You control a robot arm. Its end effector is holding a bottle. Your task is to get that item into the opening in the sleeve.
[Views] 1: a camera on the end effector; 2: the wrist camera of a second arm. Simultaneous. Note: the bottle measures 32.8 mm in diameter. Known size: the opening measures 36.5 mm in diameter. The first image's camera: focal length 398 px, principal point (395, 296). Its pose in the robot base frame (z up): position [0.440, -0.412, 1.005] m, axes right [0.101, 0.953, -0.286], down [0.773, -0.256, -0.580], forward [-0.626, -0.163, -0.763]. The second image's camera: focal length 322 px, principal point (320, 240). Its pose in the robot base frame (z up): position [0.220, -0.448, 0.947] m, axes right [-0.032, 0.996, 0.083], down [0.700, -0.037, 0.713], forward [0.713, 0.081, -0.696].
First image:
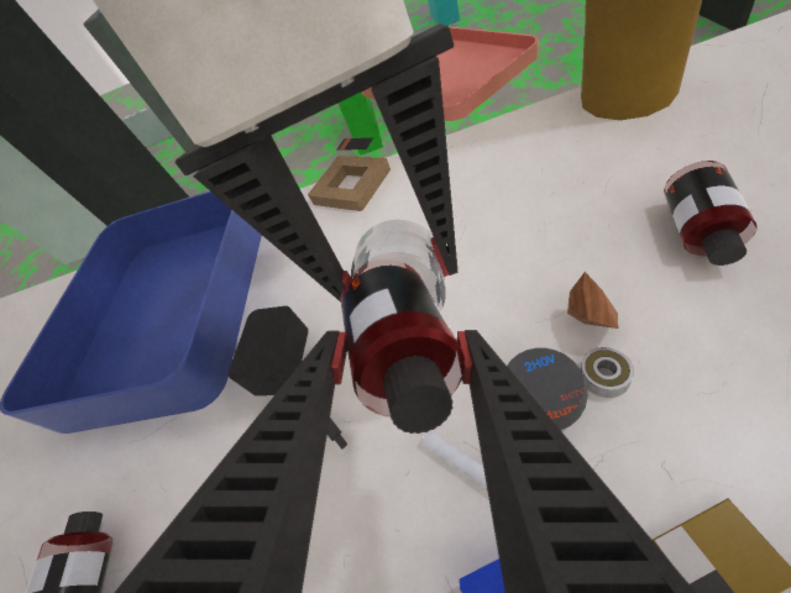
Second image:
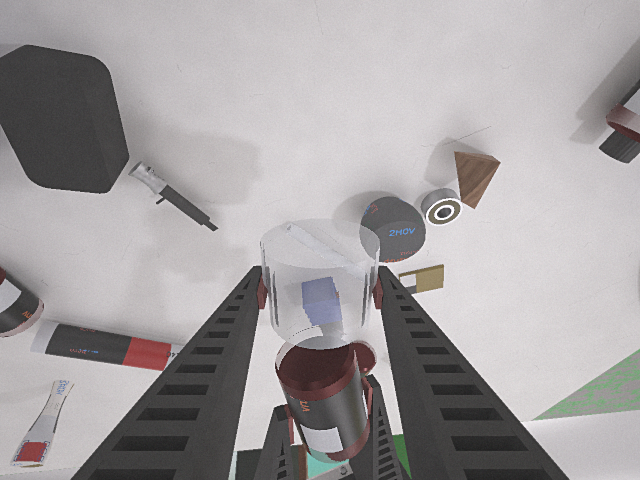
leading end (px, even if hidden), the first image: (382, 296)
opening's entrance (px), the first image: (397, 295)
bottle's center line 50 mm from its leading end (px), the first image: (411, 380)
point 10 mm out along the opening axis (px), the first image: (397, 308)
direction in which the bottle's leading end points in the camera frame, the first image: [-0.19, -0.47, 0.86]
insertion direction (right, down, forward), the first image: [0.01, -0.51, 0.86]
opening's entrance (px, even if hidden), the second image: (319, 313)
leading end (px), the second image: (313, 351)
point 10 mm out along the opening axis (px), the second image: (319, 333)
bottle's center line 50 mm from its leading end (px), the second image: (335, 428)
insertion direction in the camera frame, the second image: [0.00, -0.91, -0.41]
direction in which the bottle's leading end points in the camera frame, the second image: [-0.20, -0.88, -0.44]
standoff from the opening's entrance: 12.1 mm
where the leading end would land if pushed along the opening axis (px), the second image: (313, 327)
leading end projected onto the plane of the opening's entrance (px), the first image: (383, 281)
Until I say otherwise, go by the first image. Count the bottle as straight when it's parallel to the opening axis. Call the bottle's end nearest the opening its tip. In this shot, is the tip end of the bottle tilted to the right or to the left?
It's tilted to the left.
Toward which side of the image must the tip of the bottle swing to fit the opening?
Right
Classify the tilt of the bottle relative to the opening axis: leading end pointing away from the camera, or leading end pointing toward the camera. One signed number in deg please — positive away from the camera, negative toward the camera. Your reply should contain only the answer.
3
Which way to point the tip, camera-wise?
Toward the camera.
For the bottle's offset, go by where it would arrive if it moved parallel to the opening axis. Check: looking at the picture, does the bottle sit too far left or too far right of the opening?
Too far left
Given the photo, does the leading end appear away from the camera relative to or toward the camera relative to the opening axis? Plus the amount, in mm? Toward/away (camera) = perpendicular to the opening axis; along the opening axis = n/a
toward, 6.7 mm
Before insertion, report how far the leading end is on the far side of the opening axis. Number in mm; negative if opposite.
-6.7
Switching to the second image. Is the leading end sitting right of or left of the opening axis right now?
left
